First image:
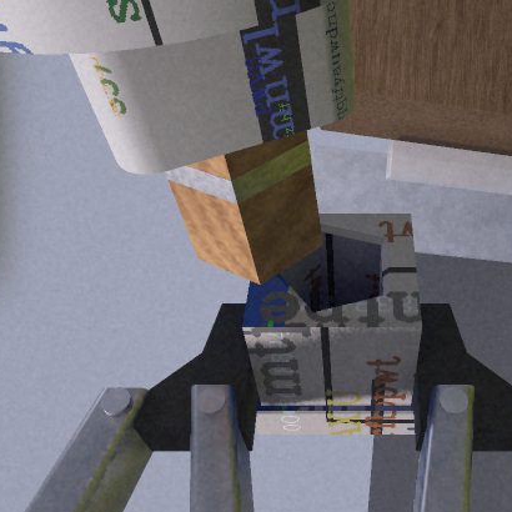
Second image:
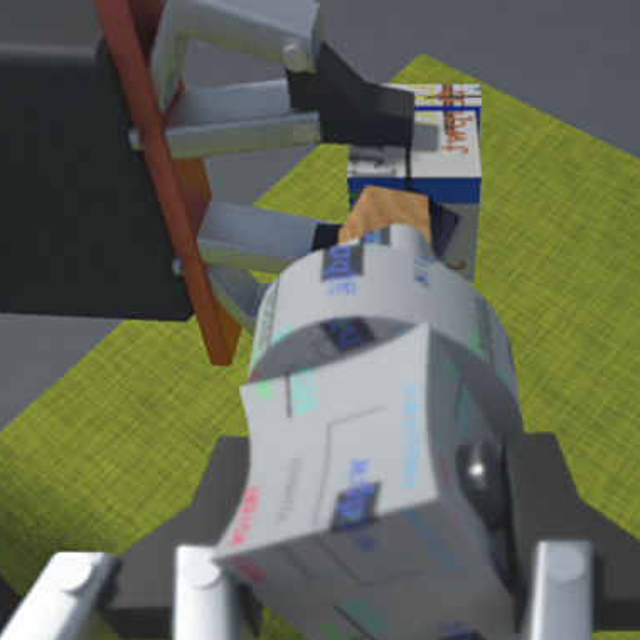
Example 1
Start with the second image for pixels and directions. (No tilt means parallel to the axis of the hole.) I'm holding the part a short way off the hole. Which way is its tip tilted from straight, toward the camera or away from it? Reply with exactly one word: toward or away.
away

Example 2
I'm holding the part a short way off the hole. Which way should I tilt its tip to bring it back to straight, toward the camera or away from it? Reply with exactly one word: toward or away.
toward

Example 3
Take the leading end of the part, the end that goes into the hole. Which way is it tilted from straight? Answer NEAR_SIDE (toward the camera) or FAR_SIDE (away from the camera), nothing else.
FAR_SIDE

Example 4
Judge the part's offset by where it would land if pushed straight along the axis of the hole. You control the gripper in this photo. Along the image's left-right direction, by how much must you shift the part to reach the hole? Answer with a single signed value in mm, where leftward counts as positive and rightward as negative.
-5 mm

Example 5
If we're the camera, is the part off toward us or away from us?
toward us

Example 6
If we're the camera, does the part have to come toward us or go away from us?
away from us

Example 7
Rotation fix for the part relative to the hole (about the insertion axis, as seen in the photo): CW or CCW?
CW
